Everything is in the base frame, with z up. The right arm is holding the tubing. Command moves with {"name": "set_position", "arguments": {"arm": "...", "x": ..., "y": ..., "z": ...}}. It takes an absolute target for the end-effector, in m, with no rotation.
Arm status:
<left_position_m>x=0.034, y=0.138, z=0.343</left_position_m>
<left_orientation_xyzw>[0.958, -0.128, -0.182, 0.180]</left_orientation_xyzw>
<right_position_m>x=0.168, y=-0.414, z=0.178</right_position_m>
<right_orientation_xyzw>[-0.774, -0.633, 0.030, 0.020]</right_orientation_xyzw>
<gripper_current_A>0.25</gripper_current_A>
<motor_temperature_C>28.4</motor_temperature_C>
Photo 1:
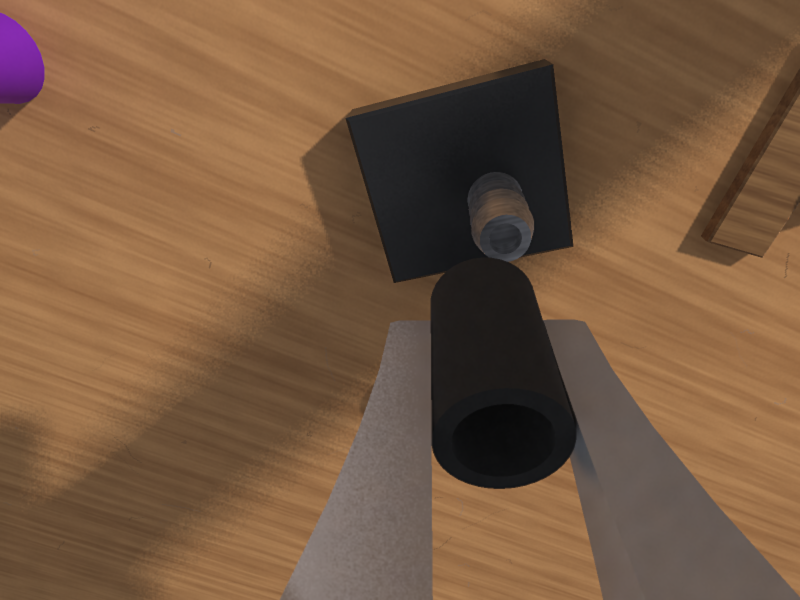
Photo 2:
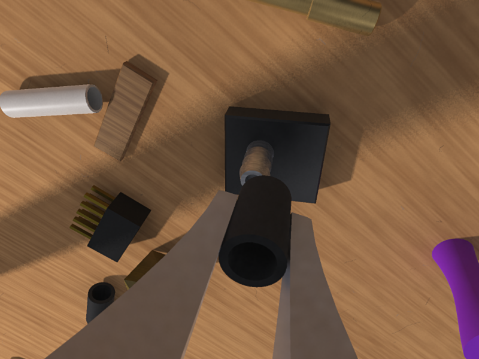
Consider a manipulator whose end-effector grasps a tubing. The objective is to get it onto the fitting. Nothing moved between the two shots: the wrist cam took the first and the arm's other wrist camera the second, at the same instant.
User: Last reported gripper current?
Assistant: 0.25 A

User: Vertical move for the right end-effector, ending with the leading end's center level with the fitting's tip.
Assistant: {"name": "set_position", "arguments": {"arm": "right", "x": 0.168, "y": -0.414, "z": 0.161}}

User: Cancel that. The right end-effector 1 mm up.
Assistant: {"name": "set_position", "arguments": {"arm": "right", "x": 0.168, "y": -0.414, "z": 0.179}}
